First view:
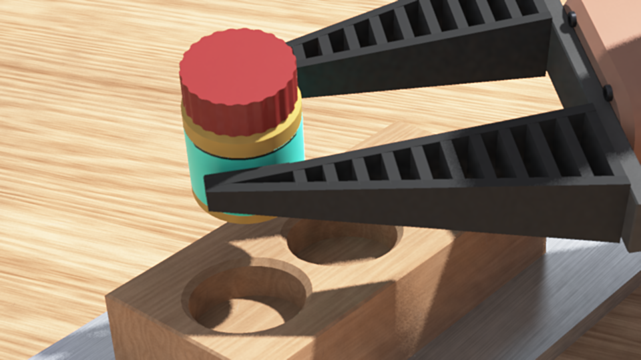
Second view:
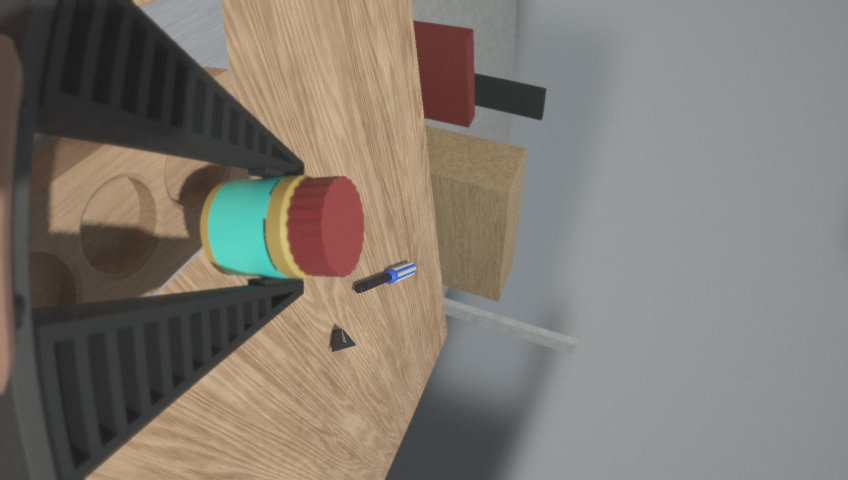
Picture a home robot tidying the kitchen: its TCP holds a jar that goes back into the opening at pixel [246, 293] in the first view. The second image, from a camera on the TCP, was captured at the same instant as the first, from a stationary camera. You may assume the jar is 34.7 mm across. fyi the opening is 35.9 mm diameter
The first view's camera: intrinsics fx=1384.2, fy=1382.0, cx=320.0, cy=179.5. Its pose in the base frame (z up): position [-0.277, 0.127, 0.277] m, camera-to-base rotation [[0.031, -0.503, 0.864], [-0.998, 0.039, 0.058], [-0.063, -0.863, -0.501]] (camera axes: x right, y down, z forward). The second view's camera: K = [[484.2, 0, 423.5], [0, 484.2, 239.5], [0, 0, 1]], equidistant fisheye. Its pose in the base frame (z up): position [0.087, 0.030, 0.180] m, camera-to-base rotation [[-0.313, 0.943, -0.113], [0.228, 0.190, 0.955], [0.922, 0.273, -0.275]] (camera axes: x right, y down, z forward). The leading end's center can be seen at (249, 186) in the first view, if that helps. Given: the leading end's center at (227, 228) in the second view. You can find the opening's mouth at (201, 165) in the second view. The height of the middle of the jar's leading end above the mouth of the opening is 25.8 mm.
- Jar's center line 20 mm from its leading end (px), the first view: (244, 139)
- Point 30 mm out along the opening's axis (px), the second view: (256, 181)
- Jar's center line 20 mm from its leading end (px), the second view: (270, 227)
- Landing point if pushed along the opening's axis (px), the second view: (181, 211)
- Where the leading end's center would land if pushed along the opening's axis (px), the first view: (256, 256)

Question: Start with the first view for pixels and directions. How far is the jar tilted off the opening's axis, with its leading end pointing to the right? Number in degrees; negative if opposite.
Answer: 0

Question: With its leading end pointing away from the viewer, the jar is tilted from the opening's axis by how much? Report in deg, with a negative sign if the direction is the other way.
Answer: 16

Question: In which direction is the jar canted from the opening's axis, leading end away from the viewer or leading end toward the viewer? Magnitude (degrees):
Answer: Away, 16 degrees

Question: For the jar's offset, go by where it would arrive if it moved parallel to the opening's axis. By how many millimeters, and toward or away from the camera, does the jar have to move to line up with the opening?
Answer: 20 mm toward the camera.
